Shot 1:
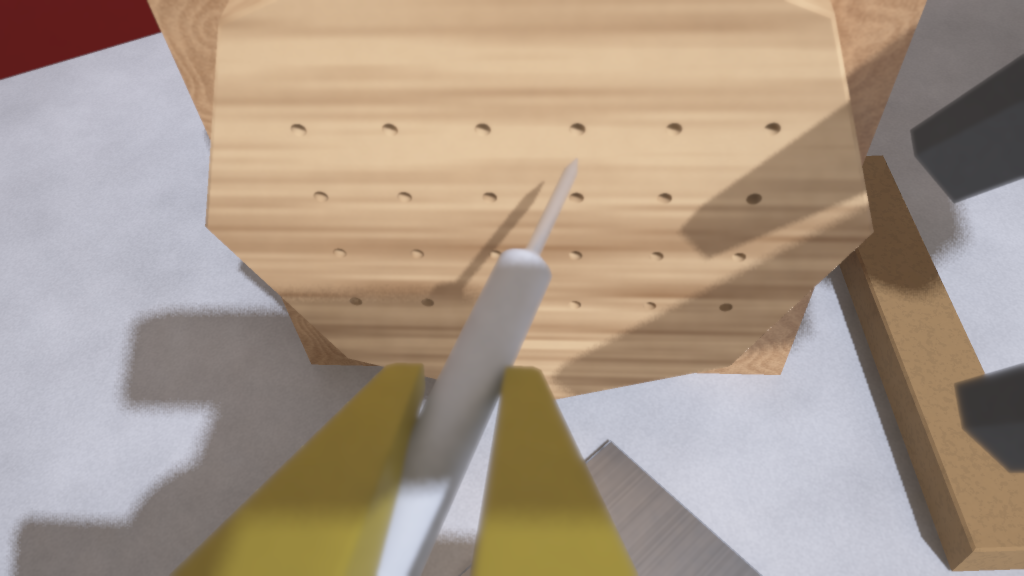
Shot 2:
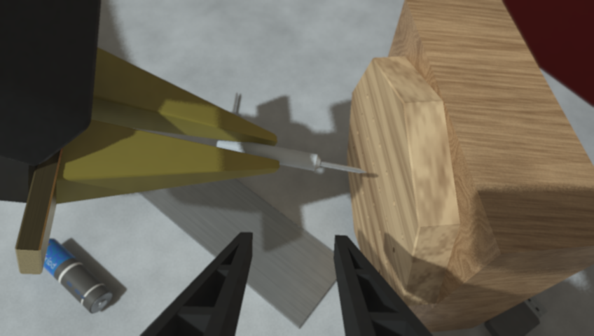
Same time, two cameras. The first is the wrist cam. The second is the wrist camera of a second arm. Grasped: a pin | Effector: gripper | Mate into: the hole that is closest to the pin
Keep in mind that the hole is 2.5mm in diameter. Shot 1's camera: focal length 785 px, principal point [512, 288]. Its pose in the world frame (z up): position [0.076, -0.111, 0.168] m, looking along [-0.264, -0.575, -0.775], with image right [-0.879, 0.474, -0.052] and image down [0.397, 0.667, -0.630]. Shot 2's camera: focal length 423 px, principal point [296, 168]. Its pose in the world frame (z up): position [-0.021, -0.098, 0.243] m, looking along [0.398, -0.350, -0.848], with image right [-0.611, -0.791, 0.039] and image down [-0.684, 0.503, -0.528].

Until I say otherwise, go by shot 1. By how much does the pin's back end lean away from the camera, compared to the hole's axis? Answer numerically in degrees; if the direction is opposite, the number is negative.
0

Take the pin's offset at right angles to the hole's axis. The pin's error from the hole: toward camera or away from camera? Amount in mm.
Toward camera, 2 mm.

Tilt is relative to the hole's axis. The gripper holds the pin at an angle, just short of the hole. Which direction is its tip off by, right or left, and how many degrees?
Right, 17 degrees

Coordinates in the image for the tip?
[576, 158]

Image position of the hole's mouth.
[577, 129]

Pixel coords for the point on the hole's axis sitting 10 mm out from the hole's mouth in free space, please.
[576, 174]

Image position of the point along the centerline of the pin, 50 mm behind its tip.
[433, 461]

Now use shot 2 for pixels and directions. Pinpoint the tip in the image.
[366, 172]

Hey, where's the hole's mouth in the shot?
[386, 173]

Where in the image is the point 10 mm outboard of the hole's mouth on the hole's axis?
[363, 175]

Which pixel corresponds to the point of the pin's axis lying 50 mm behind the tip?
[251, 150]

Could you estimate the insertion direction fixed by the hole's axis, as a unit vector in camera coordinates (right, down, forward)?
[0.99, -0.07, 0.09]

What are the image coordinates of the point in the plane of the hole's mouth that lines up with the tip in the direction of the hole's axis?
[387, 170]

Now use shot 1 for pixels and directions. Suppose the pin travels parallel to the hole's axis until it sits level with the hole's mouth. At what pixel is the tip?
[577, 117]

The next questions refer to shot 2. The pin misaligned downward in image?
No

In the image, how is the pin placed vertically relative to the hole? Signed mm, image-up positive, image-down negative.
+1 mm
